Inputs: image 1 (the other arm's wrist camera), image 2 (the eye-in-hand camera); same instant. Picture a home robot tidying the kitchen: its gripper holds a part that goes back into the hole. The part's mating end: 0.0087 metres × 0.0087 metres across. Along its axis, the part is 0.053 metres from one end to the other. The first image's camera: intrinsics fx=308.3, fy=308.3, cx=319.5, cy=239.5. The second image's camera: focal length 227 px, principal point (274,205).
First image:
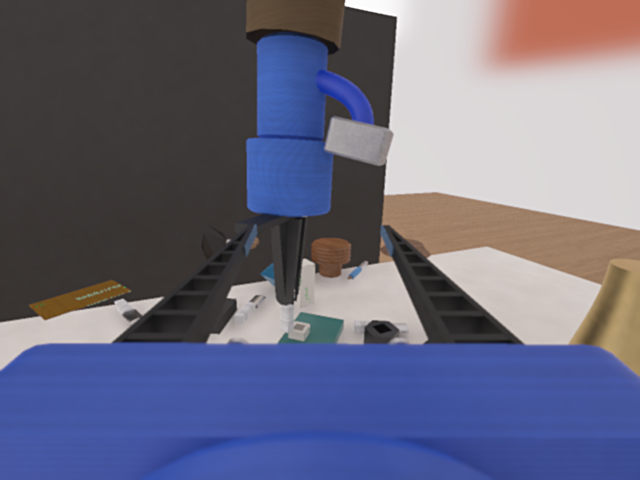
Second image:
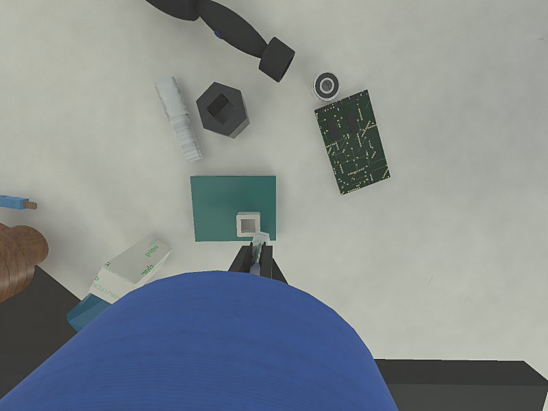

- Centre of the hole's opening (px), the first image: (299,327)
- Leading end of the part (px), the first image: (287,329)
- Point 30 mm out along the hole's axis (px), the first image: (299,297)
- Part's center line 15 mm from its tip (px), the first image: (287,314)
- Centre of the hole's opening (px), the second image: (248,225)
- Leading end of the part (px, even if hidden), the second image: (261,237)
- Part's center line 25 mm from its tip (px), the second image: (258,251)
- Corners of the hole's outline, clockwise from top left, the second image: (240,219), (255,219), (255,232), (241,232)
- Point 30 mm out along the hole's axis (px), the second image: (243,242)
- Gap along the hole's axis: 1.2 mm
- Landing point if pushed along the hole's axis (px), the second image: (261,237)
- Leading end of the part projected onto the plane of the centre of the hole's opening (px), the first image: (287,330)
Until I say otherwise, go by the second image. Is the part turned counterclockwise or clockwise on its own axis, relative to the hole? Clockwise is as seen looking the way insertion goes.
Clockwise
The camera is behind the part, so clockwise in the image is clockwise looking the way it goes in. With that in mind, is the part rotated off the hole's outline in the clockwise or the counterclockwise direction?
It's rotated off in the clockwise direction.
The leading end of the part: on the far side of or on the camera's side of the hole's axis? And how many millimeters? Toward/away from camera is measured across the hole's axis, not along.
6.5 mm to the far side
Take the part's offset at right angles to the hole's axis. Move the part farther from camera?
No
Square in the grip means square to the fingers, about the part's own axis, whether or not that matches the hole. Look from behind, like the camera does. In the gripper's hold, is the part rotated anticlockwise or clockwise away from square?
It's rotated clockwise by 16 degrees.
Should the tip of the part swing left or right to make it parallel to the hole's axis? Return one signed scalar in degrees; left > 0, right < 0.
3
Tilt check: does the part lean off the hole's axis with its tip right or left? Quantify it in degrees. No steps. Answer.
3° right
